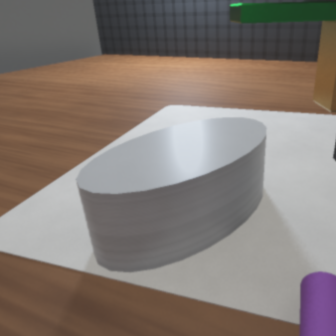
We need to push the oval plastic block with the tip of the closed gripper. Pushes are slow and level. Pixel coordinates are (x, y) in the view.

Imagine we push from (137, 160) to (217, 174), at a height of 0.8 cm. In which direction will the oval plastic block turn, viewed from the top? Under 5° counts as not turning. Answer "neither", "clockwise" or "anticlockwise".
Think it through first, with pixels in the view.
In the view, it goes mostly right.
The center of mass is at (188, 180). Projected to the push's height, it's at (189, 198).
The push's line passes above the center of mass.
Pushing right, above the center of mass, turns it clockwise.
Answer: clockwise
